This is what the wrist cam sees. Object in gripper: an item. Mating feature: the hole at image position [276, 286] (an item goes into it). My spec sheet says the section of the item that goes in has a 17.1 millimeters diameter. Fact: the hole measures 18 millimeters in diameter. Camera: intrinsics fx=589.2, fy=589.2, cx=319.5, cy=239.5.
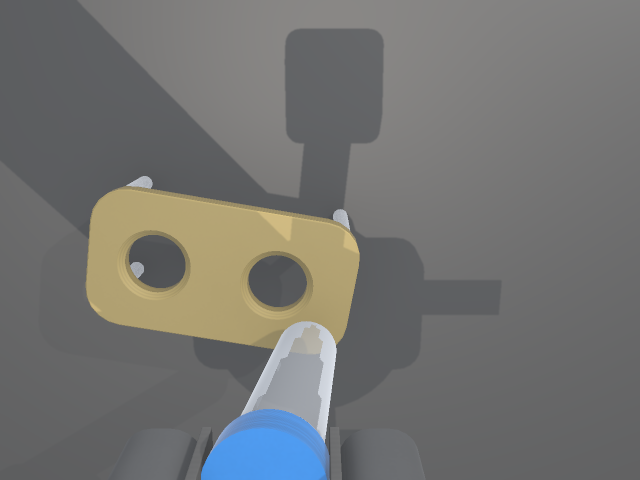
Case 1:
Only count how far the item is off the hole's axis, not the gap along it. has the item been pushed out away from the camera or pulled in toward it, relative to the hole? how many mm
pushed out away from the camera, 15 mm

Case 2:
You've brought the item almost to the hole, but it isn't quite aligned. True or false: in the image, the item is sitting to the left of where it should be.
False

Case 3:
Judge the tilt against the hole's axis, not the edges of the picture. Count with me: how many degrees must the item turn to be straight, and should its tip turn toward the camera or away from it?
10 degrees, toward the camera.

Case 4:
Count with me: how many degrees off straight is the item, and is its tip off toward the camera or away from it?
10 degrees, away from the camera.

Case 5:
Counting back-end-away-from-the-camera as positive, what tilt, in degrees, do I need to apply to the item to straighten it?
10 degrees

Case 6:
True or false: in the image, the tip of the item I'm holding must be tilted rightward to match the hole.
False
